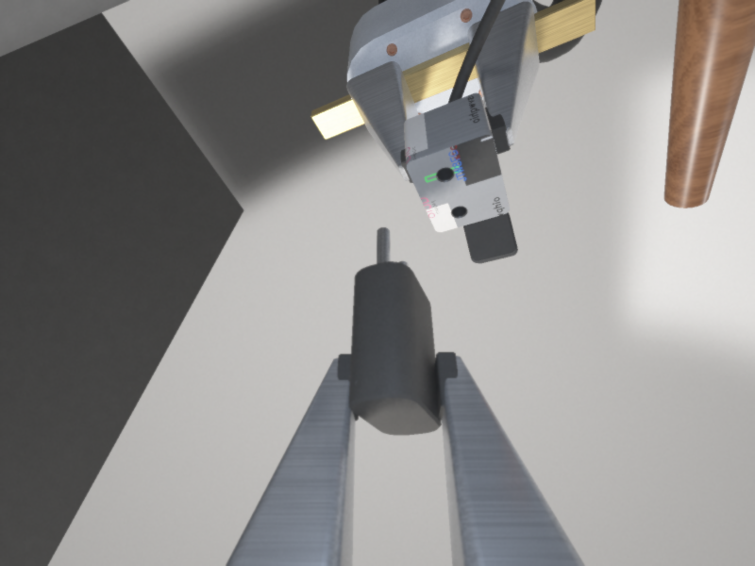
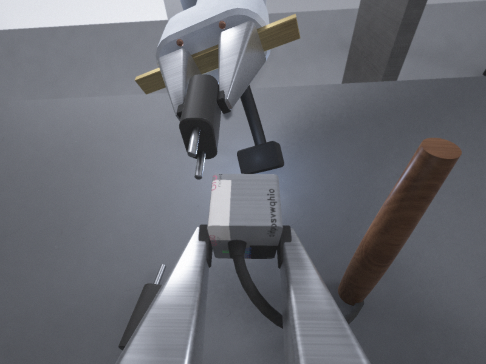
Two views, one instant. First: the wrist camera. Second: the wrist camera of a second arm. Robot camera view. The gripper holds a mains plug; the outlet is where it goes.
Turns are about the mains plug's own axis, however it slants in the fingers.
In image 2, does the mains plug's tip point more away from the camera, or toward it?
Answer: Toward

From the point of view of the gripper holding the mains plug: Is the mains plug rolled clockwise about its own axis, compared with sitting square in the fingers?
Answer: No

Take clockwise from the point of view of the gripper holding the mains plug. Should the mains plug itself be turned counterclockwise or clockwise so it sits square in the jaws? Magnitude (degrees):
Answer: 19.2° clockwise

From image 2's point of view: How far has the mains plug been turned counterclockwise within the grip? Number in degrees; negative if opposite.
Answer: -19.2

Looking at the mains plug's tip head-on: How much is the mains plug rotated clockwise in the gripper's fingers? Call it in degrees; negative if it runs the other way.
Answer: 19.2
